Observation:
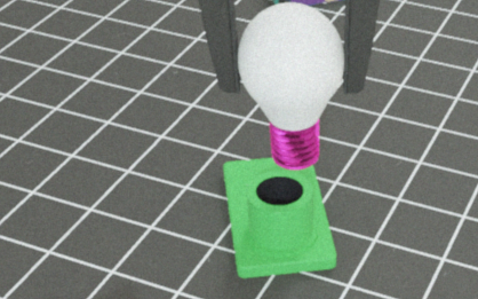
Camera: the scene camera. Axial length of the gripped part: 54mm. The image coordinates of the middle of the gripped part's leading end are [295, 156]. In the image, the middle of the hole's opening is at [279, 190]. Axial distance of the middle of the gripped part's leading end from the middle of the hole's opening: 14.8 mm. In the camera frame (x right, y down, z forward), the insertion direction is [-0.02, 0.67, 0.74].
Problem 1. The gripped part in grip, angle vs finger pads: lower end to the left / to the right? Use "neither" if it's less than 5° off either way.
neither
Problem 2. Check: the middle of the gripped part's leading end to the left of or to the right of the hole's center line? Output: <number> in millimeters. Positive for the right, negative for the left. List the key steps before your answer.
Lower end at [295, 156], hole at [279, 190]
Gap along the axis ≈ 14.8 mm
Pushed straight in, it lands at [296, 190]
Its miss has a component of 16.7 px to the right
Scale that way ≈ 2.75 px/mm
Offset = 16.7 / 2.75 = 6.1 mm
Answer: +6.1
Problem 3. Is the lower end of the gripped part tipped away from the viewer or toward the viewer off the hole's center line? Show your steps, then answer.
If it were straight, the gripped part would be seen about 55° from end-on
It's seen about 52° from end-on
Its top leans 55 - 52 = 3° toward the viewer, so its lower end points away from the viewer
Answer: away
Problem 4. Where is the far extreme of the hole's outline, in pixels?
[279, 176]
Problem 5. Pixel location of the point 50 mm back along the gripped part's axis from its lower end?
[289, 22]
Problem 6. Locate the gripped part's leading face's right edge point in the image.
[317, 155]
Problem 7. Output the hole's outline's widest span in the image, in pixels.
48 px
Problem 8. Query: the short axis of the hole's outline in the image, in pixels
29 px
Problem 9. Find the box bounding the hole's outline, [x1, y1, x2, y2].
[255, 176, 303, 205]
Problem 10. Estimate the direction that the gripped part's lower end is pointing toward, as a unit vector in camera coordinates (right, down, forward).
[0.00, 0.64, 0.77]
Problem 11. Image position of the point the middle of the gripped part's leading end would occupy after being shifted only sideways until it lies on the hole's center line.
[278, 156]
